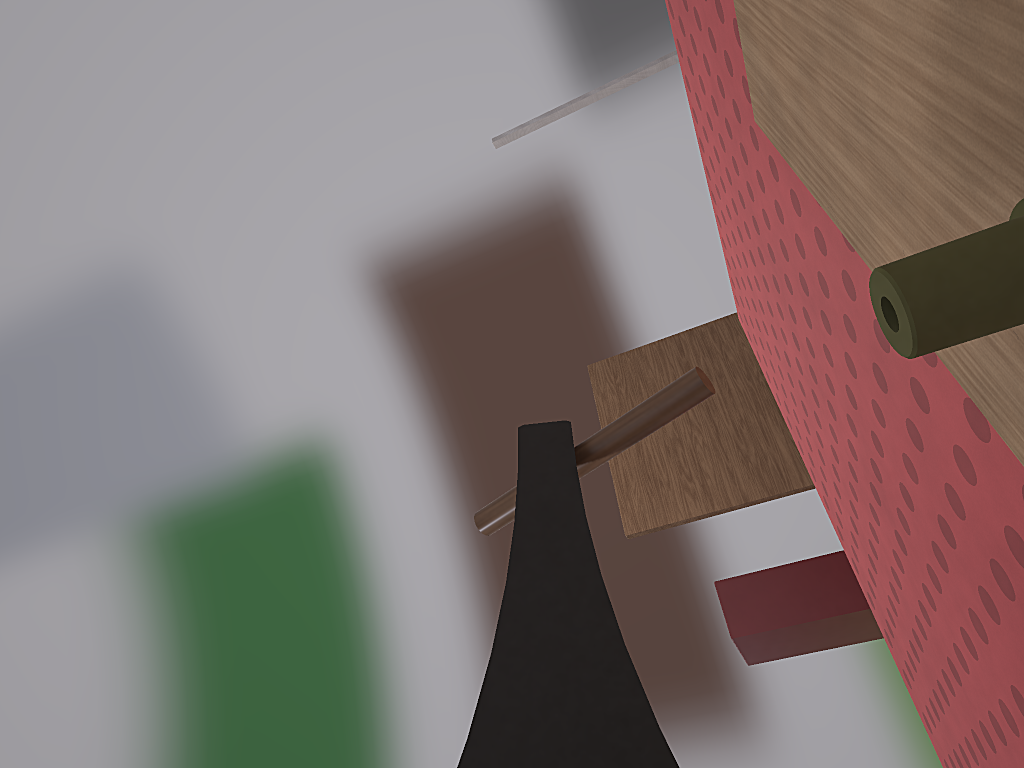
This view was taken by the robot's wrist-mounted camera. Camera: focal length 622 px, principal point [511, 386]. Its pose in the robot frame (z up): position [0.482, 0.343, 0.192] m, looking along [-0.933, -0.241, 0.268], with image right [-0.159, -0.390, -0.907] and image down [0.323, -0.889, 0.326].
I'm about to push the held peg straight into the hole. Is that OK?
No. Tilt the held peg's back end 15 deg toward the top of the picture and 13 deg to the near side, pivoting on its tip. Move the held peg 0.6 mm toward the top of the picture and 0.8 mm to the near side. Then slide it straight in.
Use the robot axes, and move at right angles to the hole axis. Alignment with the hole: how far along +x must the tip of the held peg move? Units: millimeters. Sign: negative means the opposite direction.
0.6
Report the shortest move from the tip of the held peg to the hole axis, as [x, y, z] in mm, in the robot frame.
[0.6, 0.8, 0.0]
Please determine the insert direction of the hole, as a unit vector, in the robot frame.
[0.00, 0.00, -1.00]
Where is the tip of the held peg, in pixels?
[705, 380]
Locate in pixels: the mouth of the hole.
[889, 314]
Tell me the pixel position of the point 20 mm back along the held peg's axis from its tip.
[596, 450]
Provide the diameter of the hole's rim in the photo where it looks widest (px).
38
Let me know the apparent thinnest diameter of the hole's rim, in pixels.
12
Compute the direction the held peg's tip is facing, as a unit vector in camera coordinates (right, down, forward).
[0.71, -0.55, -0.44]
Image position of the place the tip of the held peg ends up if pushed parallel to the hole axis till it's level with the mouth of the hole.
[889, 319]
